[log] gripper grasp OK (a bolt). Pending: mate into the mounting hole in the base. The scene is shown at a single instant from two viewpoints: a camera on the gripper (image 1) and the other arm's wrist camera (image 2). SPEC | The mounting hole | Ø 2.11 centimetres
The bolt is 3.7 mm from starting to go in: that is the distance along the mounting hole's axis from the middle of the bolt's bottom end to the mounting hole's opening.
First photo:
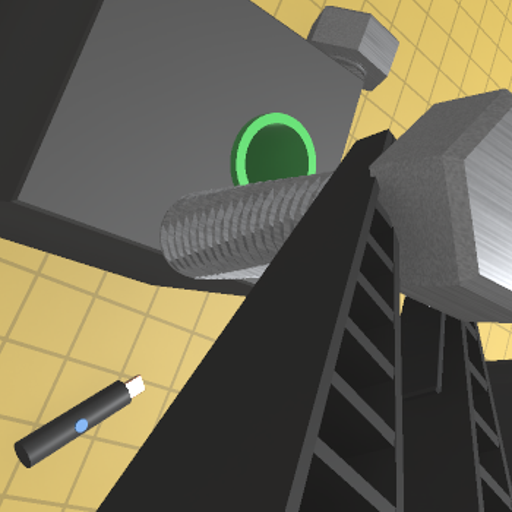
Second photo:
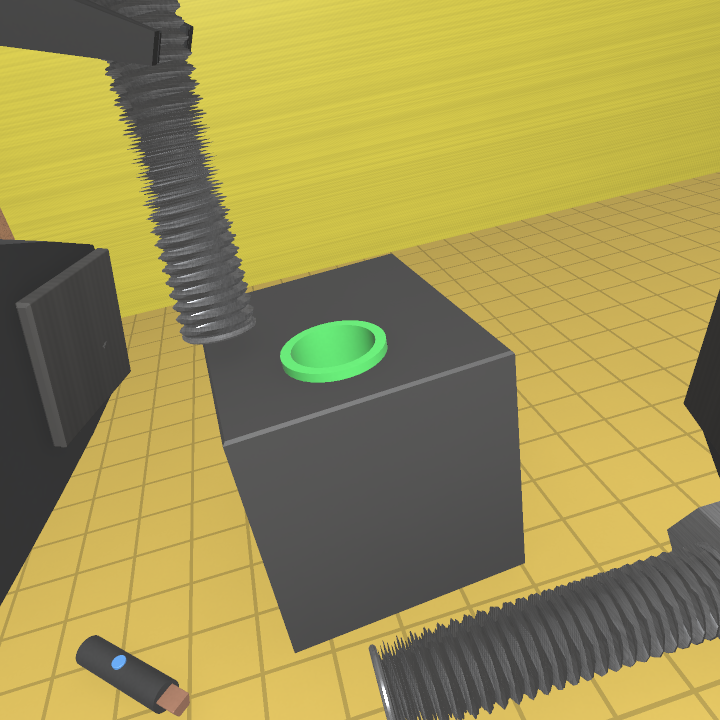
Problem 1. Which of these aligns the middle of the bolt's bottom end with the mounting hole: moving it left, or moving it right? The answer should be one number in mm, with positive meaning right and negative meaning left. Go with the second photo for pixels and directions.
26.4
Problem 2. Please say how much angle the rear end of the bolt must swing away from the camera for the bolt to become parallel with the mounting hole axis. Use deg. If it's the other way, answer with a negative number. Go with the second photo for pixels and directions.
-8
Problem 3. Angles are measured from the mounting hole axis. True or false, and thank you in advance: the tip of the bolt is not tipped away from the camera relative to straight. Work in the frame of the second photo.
True
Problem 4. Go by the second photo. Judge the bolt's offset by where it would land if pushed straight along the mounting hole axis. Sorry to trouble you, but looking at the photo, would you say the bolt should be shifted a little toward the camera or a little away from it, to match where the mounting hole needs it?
toward
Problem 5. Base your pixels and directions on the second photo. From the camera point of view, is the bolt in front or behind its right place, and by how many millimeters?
Behind, 16.4 mm
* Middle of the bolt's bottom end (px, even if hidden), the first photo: (198, 235)
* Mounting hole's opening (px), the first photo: (278, 163)
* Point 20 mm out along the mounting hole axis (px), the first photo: (333, 162)
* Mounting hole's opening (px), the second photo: (332, 345)
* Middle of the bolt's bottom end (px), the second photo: (220, 331)
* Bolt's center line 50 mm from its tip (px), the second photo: (166, 129)
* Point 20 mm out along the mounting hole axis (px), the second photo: (316, 269)
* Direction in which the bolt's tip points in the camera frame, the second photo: [0.17, 0.92, 0.35]
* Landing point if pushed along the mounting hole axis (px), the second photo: (224, 344)
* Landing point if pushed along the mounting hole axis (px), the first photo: (189, 234)
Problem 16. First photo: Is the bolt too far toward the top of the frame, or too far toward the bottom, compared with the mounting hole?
Too far toward the bottom
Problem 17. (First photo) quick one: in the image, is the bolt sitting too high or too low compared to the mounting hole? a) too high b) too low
b
